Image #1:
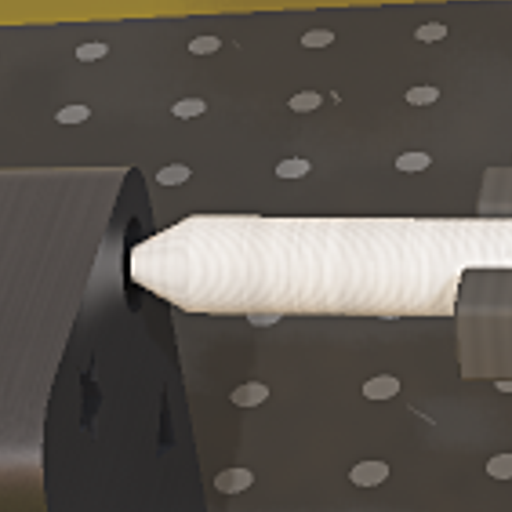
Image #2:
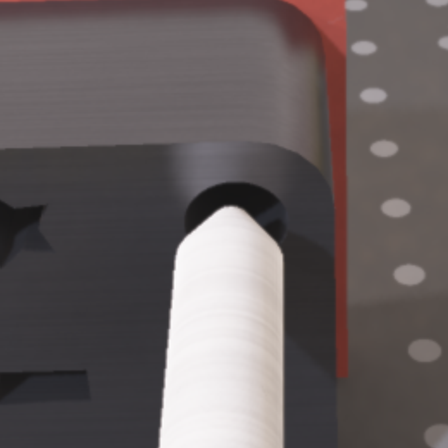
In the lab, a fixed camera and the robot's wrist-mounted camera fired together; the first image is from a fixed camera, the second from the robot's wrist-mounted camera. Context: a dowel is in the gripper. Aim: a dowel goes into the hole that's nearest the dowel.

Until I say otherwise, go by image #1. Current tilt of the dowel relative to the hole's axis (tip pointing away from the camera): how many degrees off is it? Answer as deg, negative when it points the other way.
-1

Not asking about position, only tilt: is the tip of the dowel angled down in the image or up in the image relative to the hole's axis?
Up

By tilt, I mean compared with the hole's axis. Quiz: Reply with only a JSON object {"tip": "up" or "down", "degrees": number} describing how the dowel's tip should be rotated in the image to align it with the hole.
{"tip": "down", "degrees": 2}

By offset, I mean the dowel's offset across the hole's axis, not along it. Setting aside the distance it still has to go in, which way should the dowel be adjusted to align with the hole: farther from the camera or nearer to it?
Farther

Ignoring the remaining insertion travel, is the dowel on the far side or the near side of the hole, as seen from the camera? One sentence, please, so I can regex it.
It is on the near side.
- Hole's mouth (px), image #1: [134, 264]
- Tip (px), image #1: [134, 263]
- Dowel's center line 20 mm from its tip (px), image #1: [289, 265]
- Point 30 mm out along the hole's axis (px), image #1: [365, 259]
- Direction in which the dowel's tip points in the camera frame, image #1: [-1.00, -0.01, 0.05]
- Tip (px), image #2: [231, 221]
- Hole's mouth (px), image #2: [236, 223]
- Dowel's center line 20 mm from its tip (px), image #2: [226, 340]
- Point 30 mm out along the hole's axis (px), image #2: [231, 404]
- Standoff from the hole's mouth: 0.2 mm
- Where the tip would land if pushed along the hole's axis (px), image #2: [231, 219]
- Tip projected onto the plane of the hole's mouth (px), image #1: [133, 263]

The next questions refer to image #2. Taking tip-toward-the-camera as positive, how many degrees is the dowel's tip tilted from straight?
2 degrees

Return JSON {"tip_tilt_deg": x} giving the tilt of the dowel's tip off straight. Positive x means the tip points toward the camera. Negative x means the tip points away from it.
{"tip_tilt_deg": 2}
